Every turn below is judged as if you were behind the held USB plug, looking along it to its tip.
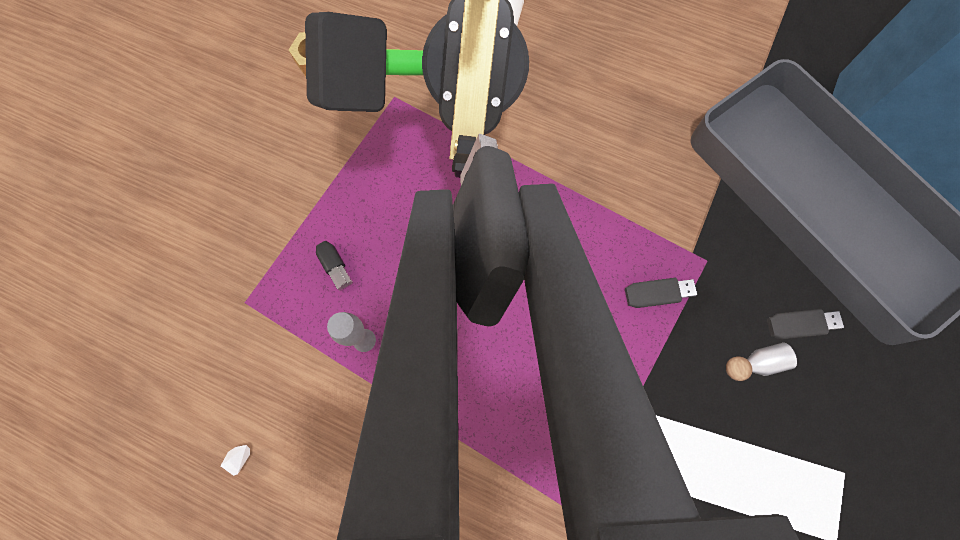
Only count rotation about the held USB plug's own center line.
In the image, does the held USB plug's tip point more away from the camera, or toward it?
away
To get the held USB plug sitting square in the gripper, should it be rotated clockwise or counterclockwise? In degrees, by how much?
counterclockwise, 25 degrees
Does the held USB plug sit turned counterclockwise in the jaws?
no
